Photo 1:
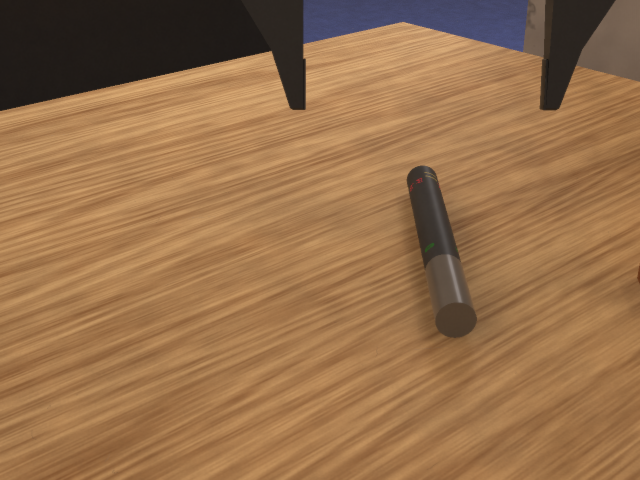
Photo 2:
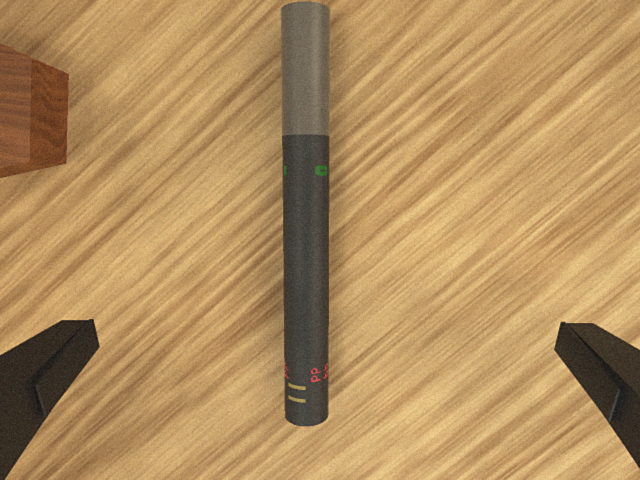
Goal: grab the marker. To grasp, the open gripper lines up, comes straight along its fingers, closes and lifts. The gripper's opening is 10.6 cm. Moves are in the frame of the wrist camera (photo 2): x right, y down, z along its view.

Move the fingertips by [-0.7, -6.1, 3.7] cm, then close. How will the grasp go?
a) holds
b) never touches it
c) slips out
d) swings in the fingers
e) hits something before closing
b
